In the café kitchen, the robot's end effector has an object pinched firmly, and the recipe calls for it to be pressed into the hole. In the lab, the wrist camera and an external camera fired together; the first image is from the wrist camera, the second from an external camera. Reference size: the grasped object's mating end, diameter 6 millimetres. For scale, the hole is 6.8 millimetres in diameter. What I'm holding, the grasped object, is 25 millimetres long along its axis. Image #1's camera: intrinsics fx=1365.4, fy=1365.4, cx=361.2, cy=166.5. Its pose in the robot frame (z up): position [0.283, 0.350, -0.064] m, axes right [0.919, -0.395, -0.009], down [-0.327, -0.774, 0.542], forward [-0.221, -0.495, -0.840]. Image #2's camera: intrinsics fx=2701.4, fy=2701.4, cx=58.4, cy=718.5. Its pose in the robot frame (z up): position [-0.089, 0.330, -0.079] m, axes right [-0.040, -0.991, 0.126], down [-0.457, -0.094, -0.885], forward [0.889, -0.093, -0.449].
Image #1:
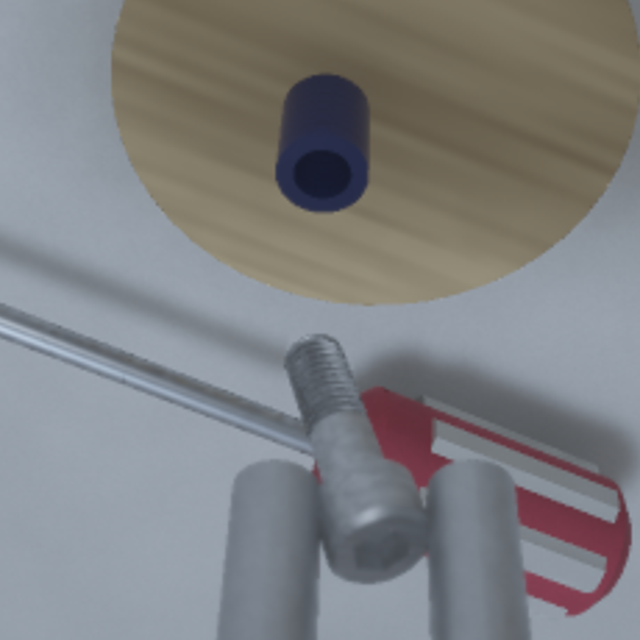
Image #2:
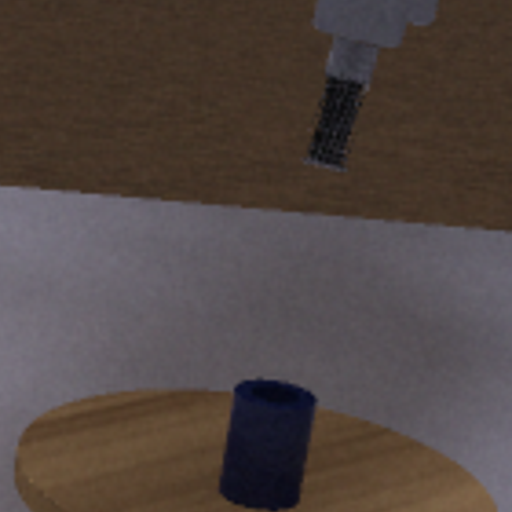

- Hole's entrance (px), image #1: (322, 174)
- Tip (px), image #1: (312, 355)
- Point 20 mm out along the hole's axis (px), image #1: (315, 279)
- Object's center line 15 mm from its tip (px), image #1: (351, 465)
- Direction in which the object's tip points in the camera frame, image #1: [-0.26, -0.54, 0.80]
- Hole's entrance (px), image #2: (276, 394)
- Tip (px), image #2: (324, 167)
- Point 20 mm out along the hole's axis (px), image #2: (301, 247)
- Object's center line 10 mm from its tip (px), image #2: (344, 87)
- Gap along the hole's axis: 31 mm
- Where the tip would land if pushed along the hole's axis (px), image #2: (284, 396)
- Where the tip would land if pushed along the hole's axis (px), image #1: (323, 182)
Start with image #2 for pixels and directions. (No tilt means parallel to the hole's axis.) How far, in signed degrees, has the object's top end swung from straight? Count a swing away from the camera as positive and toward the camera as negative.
+14.9°
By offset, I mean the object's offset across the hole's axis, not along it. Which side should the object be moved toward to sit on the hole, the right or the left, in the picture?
left
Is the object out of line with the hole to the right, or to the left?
right
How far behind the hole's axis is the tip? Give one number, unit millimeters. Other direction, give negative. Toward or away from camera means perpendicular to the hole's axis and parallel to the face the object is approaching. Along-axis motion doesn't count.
0
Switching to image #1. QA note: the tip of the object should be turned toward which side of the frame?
Right
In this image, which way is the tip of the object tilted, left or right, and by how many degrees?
Left, 15.7 degrees
